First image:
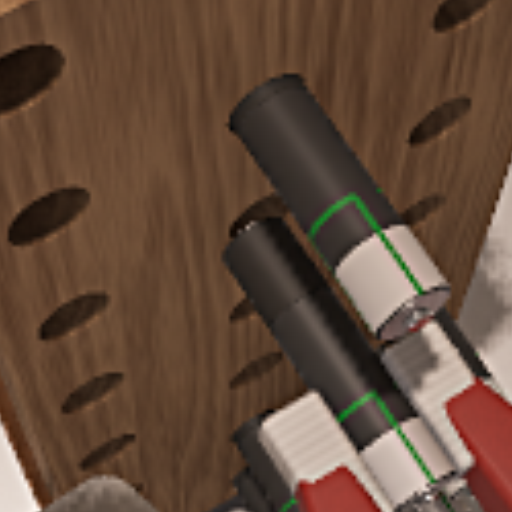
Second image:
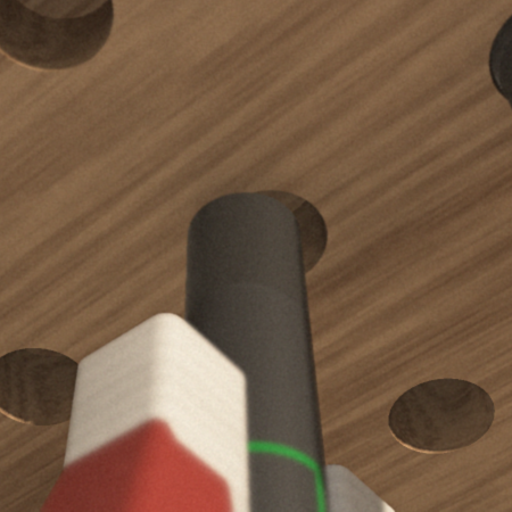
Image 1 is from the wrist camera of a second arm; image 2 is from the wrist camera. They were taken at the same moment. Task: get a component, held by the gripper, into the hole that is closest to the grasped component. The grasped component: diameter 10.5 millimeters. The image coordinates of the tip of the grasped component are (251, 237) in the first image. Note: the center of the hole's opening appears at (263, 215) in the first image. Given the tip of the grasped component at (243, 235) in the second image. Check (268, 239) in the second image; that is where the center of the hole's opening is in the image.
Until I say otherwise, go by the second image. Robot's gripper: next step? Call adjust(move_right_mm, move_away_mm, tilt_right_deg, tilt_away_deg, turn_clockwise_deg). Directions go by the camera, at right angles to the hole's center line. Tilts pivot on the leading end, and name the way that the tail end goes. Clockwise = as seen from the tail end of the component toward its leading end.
adjust(2.3, 2.1, 2, -3, 0)
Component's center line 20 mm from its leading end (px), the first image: (329, 351)
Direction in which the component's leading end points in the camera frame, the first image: [-0.52, -0.81, 0.28]
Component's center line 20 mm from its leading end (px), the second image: (249, 396)
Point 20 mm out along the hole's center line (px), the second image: (284, 387)
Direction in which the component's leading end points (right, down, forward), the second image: [0.04, -0.59, 0.81]
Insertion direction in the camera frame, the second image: [0.02, -0.55, 0.84]
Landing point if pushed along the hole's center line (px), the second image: (242, 223)
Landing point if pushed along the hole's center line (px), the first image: (244, 227)
